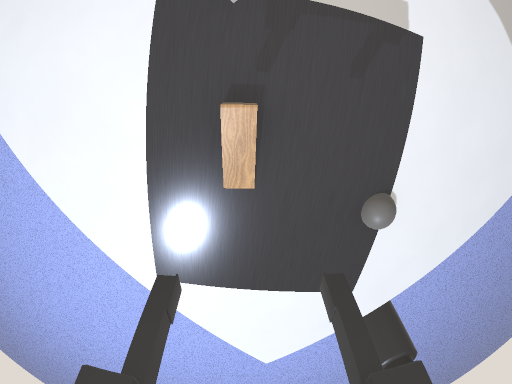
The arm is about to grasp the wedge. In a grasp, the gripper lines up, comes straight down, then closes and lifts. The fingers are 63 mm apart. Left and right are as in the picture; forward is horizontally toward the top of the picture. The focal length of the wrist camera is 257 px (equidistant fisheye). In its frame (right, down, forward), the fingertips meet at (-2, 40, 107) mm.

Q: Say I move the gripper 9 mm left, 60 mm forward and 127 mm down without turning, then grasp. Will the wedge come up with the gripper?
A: Yes

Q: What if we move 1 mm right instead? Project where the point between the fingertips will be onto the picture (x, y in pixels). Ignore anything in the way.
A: (252, 283)

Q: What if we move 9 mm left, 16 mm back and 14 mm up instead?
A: (231, 330)
